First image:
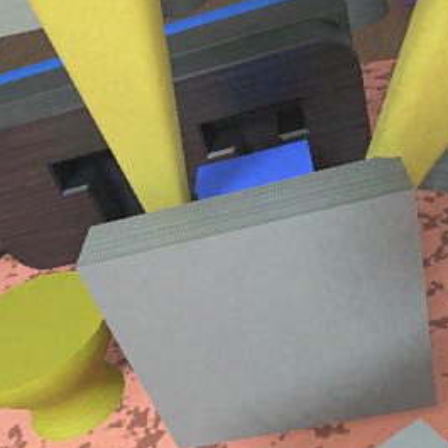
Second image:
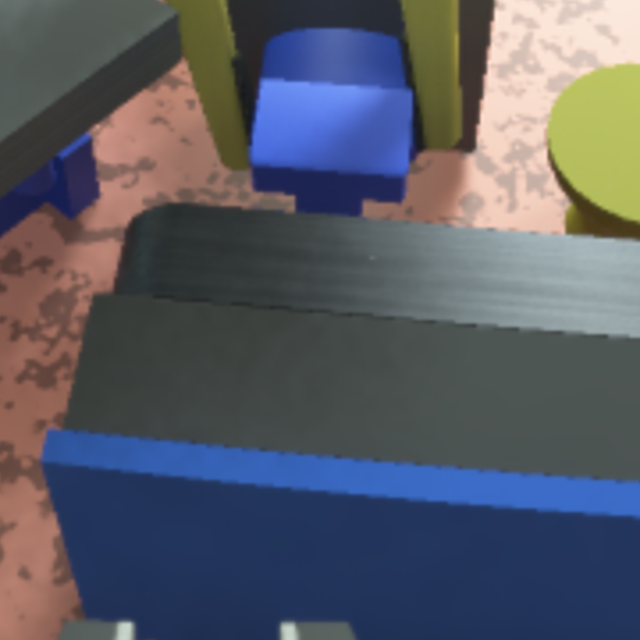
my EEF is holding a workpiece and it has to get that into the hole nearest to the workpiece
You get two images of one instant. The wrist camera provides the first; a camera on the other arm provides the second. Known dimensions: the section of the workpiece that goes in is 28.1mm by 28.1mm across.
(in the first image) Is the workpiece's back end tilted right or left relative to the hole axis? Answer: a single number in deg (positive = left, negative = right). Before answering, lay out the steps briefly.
Leading end at (265, 198)
50 mm back along its center line: (273, 324)
If it were straight, that would be at (272, 325)
The difference has a component of 0.9 px right
At about 5.0 px/mm, that's 0.9 / 5.0 = 0.2 mm
Its back end leans asin(0.2 / 50) = 0° that way
Final answer: 0

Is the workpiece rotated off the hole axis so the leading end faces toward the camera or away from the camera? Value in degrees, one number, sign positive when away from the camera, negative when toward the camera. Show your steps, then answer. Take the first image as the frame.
Leading end at (265, 198)
50 mm back along its center line: (273, 324)
If it were straight, that would be at (272, 325)
The difference has a component of 0.8 px toward the camera
At about 3.66 px/mm, that's 0.8 / 3.66 = 0.2 mm
Its back end leans asin(0.2 / 50) = 0° that way
Final answer: 0

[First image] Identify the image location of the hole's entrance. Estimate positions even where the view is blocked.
(261, 159)

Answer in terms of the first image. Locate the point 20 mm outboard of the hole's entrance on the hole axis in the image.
(263, 193)

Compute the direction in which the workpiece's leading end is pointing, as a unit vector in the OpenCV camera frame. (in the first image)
[0.00, -0.63, 0.77]

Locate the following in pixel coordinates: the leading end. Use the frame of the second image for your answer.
(326, 217)

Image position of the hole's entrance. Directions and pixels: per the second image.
(316, 316)

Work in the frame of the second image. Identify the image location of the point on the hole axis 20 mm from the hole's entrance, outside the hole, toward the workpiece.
(327, 227)

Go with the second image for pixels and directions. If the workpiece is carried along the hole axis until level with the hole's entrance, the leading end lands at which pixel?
(315, 317)

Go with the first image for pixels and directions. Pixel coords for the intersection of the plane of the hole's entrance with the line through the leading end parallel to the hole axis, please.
(262, 159)
